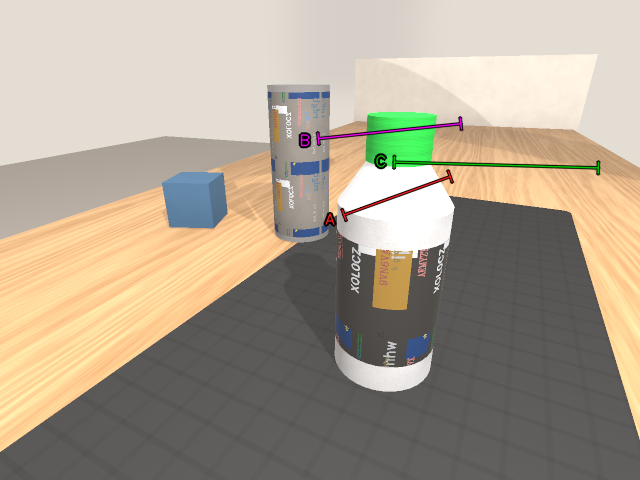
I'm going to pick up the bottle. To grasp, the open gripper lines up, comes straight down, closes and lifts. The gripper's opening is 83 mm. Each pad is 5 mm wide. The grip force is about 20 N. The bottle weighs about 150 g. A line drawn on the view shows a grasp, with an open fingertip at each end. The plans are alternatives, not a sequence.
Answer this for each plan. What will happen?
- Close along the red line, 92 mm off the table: It's held firmly, and lifts cleanly.
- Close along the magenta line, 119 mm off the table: It's held firmly, and lifts cleanly.
